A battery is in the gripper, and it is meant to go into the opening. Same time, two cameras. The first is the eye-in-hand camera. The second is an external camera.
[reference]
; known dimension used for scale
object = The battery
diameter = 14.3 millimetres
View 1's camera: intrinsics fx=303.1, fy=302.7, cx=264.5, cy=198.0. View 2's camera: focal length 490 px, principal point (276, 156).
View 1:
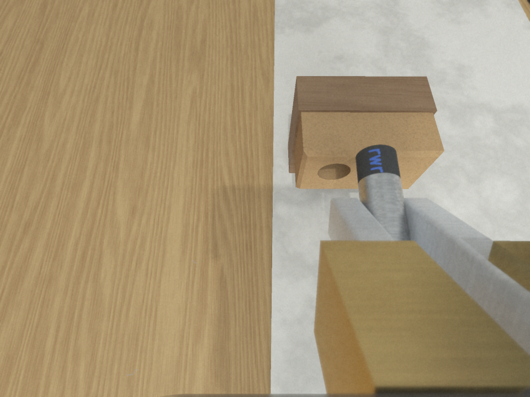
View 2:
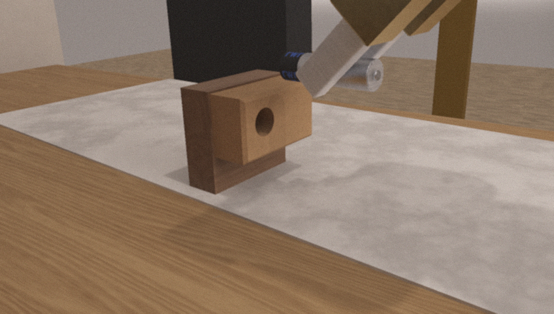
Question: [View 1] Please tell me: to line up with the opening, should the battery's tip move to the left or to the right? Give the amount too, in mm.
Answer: 17.2 mm left
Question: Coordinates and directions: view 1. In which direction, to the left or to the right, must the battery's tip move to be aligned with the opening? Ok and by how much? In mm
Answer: 17.2 mm left
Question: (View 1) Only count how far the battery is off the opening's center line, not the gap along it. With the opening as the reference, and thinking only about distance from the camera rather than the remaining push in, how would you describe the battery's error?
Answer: Closer to the camera than the target
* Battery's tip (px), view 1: (375, 155)
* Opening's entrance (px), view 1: (333, 172)
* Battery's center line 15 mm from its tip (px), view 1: (380, 191)
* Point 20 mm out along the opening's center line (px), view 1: (338, 211)
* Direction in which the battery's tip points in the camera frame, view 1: [0.05, -0.90, 0.43]
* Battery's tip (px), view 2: (287, 65)
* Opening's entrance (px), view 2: (264, 122)
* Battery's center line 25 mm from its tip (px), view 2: (328, 70)
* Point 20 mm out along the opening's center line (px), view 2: (295, 128)
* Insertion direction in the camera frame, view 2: [-0.78, -0.20, 0.60]
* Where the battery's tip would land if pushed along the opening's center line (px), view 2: (273, 64)
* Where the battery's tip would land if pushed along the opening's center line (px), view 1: (371, 134)
